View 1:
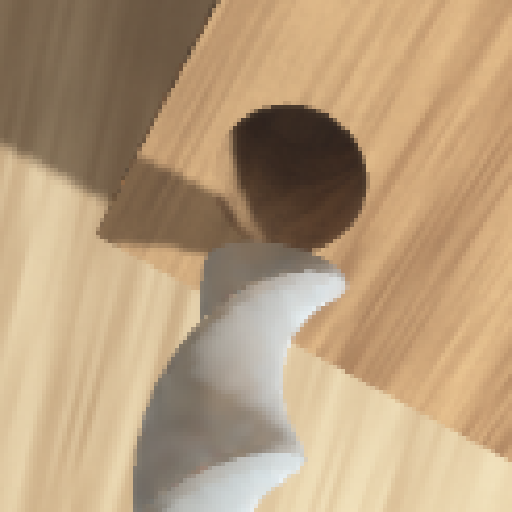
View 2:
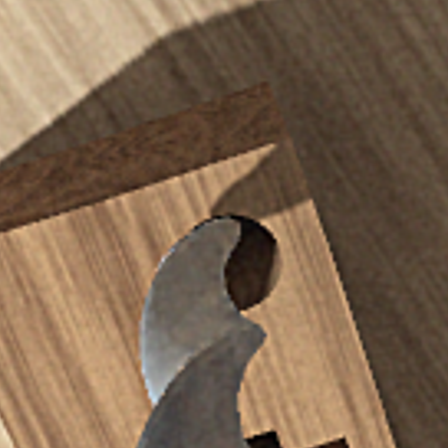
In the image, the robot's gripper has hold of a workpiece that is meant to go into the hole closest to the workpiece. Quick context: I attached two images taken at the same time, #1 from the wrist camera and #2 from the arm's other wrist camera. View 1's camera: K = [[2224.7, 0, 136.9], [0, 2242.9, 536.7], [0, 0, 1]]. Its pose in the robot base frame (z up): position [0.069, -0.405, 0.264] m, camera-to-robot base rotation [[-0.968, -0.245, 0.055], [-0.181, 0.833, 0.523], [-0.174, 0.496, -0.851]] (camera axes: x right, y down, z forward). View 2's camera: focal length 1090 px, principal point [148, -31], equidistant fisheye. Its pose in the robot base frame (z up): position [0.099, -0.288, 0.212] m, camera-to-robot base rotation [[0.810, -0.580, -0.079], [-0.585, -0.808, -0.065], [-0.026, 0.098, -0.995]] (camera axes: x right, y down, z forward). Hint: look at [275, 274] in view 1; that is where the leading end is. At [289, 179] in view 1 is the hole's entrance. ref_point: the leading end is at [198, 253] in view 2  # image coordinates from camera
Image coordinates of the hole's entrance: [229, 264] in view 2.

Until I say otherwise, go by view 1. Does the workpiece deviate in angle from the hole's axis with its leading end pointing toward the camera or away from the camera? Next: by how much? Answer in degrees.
0°
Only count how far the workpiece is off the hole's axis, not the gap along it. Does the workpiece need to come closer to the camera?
Yes.
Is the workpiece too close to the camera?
No.
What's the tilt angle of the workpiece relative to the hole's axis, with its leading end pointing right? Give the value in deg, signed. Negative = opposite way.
0
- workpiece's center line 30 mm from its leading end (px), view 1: [224, 437]
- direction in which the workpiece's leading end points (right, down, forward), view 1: [0.18, -0.50, 0.85]
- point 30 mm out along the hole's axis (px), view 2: [242, 370]
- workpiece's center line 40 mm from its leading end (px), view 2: [206, 413]
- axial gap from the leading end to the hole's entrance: 7 mm
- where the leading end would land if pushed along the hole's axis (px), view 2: [197, 234]
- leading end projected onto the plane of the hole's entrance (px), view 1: [284, 242]
